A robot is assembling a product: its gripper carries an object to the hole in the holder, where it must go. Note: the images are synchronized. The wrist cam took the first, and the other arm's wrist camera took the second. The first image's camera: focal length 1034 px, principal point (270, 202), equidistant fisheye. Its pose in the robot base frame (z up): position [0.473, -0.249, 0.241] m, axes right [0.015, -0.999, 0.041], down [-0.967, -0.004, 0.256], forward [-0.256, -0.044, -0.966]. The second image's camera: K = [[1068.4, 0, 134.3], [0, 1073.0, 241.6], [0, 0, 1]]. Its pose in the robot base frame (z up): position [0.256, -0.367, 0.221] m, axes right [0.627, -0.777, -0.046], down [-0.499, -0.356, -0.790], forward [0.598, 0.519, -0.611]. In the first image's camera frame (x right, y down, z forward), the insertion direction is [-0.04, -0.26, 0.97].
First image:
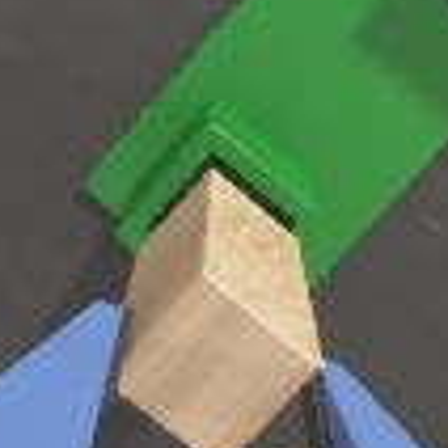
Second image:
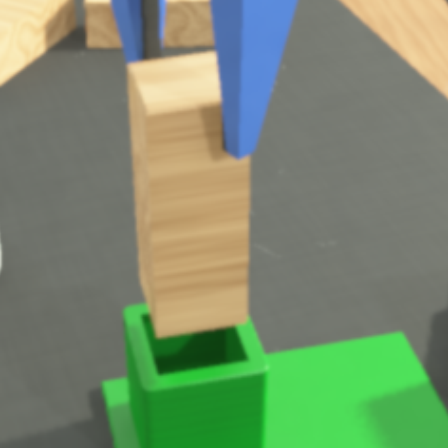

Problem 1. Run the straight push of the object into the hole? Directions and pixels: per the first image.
Yes. It's lined up and straight, so push it straight in.
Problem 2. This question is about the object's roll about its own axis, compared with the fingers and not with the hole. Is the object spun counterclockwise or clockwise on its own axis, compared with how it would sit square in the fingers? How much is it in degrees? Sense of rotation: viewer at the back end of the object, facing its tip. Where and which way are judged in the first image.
Clockwise, 25 degrees
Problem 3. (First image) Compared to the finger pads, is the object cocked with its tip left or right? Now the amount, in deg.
0 degrees
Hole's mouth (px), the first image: (218, 227)
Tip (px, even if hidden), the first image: (217, 244)
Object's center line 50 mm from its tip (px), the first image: (213, 343)
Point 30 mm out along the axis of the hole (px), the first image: (217, 275)
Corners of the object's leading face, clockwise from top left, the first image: (212, 171), (292, 239), (223, 314), (143, 249)
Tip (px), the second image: (192, 302)
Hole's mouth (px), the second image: (193, 336)
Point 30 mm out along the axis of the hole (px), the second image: (191, 242)
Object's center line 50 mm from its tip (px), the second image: (187, 126)
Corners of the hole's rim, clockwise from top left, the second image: (140, 314), (226, 300), (249, 360), (157, 376)
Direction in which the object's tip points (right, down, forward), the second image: [0.05, 0.79, 0.61]
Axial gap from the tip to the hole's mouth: 11.3 mm
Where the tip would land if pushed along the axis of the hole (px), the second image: (192, 336)
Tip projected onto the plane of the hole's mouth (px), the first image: (218, 227)
